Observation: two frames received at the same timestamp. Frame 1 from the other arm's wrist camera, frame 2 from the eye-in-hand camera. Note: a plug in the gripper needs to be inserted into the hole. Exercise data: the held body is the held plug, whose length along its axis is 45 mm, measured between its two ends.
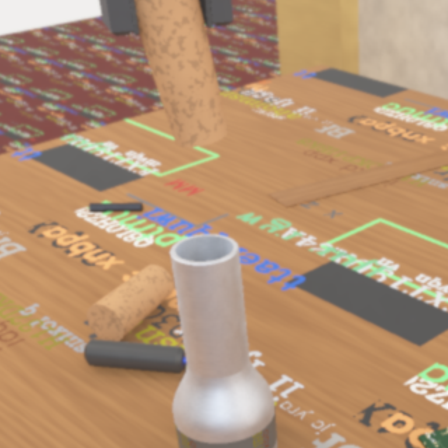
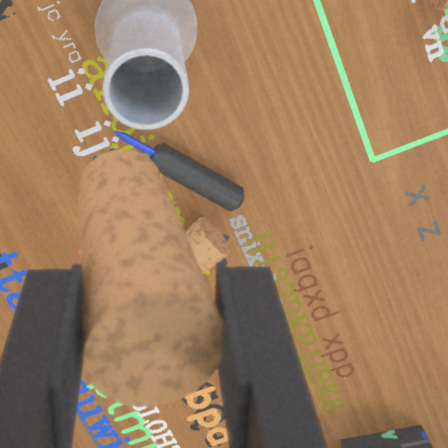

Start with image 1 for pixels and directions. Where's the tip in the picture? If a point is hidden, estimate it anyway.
(201, 135)
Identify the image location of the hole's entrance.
(204, 248)
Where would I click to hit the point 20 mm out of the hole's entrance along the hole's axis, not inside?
(197, 192)
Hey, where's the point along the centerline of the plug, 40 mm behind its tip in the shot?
(165, 6)
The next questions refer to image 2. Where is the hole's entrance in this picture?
(145, 90)
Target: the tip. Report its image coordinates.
(120, 187)
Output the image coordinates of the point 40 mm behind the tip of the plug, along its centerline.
(150, 326)
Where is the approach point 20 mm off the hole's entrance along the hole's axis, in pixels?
(145, 120)
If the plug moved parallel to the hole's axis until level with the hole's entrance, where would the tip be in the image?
(126, 120)
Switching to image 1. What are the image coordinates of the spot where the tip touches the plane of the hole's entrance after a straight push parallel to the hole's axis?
(213, 235)
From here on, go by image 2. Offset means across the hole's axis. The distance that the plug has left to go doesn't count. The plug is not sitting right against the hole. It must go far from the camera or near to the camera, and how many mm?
Near to the camera, by 8.8 mm.
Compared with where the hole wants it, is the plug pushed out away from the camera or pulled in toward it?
Pushed out
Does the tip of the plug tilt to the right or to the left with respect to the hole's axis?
left
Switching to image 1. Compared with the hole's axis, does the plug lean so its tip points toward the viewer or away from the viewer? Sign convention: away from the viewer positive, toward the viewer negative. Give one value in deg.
+1
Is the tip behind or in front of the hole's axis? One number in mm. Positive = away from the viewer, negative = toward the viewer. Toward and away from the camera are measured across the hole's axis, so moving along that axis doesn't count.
+9.5
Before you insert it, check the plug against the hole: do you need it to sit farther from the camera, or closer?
Closer
